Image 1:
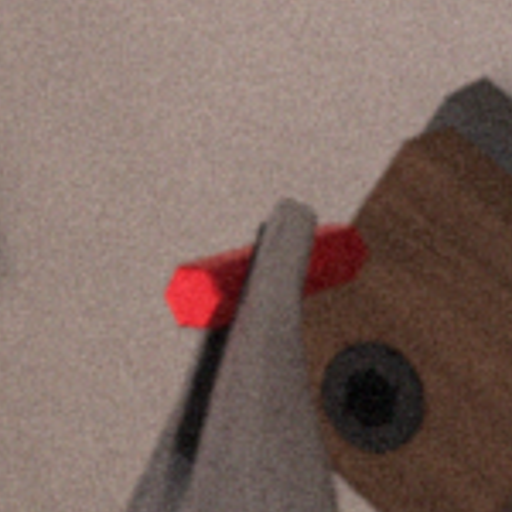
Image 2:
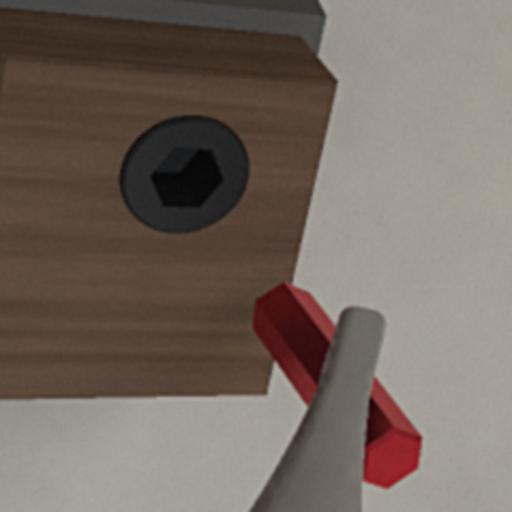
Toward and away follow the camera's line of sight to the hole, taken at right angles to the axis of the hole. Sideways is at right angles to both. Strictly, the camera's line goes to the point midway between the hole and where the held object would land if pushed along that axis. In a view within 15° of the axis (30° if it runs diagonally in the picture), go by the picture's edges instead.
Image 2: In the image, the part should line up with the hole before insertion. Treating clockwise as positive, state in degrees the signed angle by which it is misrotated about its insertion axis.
+23°
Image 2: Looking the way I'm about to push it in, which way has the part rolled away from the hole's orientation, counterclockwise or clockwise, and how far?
Clockwise, 23°.
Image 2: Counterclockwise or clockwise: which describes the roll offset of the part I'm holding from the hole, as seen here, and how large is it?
Clockwise, 23°.
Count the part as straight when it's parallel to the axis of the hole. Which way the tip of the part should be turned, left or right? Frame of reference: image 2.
It should be turned to the right.
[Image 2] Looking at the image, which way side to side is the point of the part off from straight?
Left
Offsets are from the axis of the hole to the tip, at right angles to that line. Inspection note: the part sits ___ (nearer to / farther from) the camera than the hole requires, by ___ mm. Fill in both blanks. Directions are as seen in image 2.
Farther from, 19.3 mm
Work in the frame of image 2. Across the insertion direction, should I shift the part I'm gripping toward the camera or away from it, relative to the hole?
I should shift it toward the camera.
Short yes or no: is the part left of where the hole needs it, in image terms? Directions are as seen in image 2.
No
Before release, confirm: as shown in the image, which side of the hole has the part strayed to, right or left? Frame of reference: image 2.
Right
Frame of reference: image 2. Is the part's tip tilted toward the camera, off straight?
Yes.
